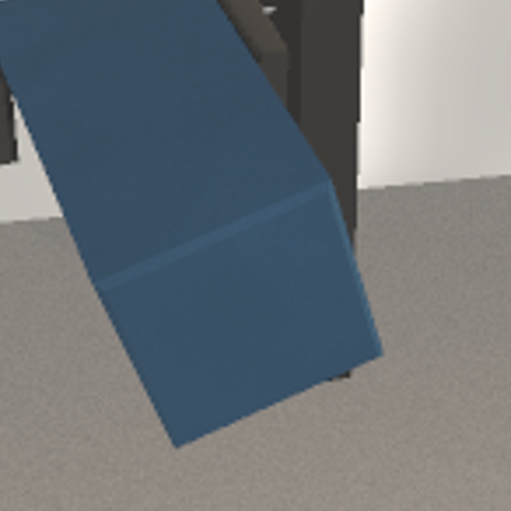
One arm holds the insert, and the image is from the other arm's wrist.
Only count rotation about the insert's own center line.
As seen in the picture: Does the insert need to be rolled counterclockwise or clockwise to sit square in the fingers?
clockwise
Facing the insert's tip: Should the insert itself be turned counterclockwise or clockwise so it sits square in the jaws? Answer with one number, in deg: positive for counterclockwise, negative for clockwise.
-18
